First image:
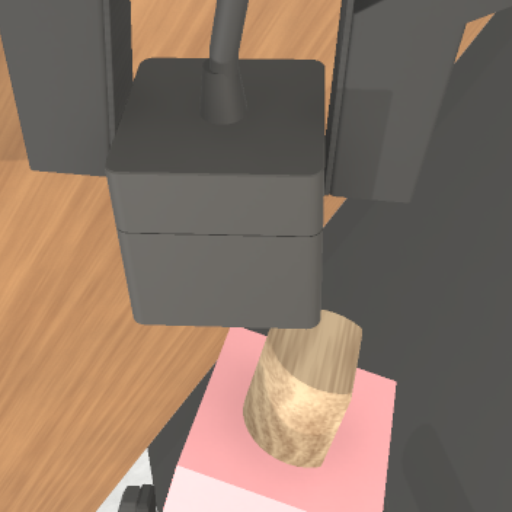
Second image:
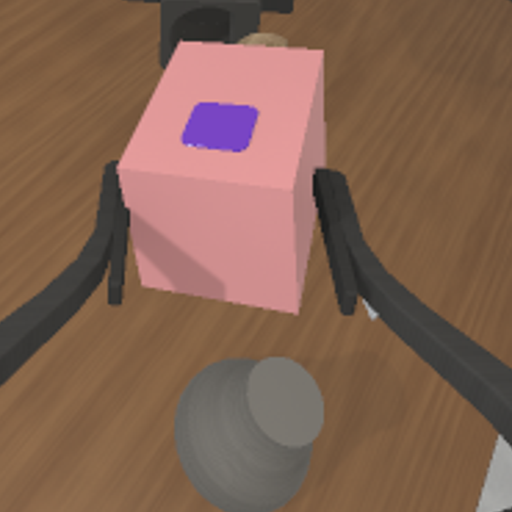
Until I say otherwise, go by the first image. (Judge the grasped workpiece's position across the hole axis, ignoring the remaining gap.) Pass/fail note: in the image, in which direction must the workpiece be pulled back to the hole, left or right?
Left

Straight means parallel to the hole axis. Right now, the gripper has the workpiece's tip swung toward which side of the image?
Right

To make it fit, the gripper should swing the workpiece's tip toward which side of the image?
Left

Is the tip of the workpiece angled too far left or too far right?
Too far right

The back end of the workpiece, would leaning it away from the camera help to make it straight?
Yes

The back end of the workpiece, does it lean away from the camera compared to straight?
No

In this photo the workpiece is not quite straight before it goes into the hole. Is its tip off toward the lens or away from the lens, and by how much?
Away from the lens, 6°

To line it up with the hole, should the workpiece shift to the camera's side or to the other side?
the other side

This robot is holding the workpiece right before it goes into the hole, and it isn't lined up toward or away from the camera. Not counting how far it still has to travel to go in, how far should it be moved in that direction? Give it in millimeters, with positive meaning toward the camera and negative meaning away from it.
-5.0 mm
